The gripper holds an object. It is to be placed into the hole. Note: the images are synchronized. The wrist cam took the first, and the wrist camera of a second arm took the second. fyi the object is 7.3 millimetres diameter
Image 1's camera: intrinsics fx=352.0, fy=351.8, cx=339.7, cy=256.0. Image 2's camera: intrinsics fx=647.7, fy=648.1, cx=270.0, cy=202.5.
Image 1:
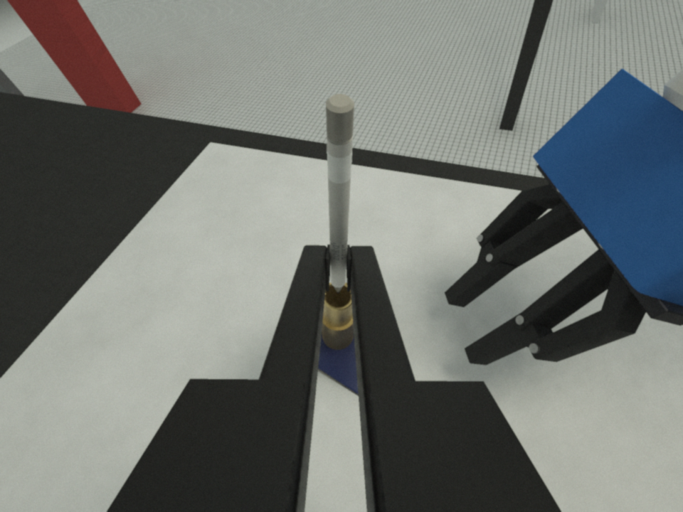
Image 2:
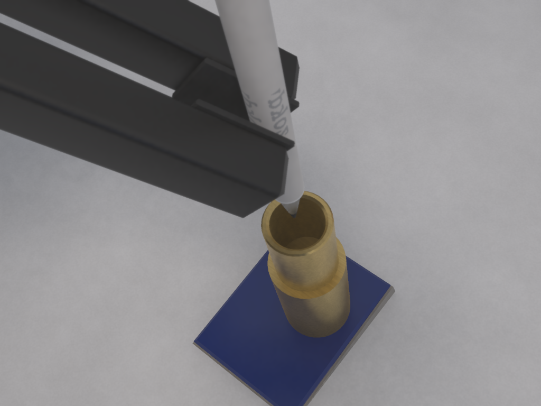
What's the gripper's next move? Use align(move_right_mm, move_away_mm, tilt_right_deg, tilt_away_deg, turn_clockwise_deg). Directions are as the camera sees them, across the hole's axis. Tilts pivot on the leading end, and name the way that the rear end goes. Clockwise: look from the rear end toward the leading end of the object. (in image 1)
align(0.0, 0.4, 0, 0, 0)
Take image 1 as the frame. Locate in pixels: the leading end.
x=338, y=293
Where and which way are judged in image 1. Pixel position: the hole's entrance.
x=338, y=294
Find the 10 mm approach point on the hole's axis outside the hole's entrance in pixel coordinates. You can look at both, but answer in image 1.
x=338, y=286
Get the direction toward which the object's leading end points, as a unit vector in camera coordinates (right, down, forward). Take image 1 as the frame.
[-0.01, 0.52, 0.85]
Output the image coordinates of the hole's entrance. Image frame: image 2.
x=297, y=221
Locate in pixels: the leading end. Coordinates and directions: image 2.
x=294, y=216
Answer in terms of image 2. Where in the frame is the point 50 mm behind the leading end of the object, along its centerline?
x=263, y=87
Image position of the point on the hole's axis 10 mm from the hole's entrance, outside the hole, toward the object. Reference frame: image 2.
x=292, y=203
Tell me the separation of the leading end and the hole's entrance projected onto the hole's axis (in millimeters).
3 mm
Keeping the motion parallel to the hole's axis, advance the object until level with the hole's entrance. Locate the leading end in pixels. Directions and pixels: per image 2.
x=295, y=221
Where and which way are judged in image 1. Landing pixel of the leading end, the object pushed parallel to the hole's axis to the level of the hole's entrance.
x=338, y=295
